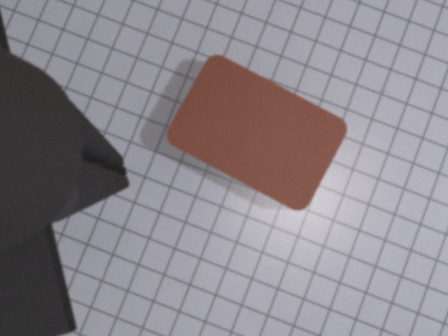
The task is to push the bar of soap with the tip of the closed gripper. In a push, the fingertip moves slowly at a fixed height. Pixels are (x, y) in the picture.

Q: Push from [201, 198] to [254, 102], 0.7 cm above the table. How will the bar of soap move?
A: It slides, and turns clockwise by about 50° (seen from above).
